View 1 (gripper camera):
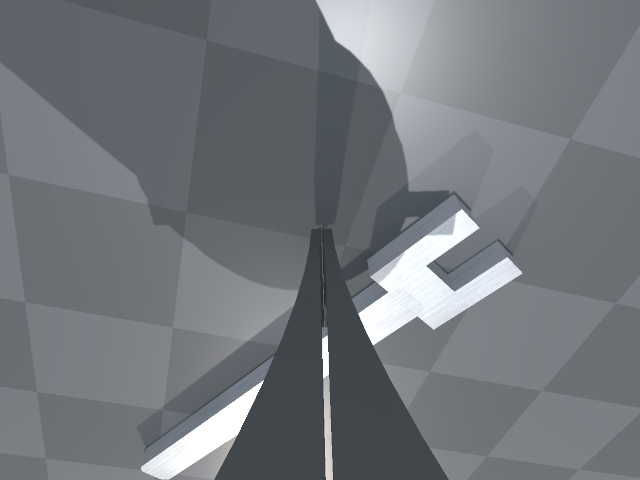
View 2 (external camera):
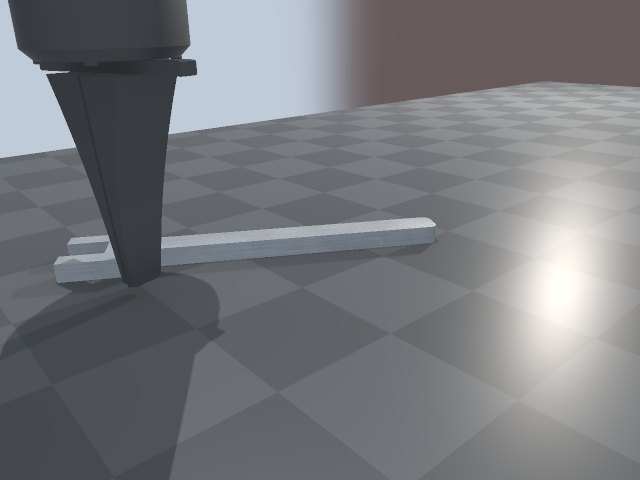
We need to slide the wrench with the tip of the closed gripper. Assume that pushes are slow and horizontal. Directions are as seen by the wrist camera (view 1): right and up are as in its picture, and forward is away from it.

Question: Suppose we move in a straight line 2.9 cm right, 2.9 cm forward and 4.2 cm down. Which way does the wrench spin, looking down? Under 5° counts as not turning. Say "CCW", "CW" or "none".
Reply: CW
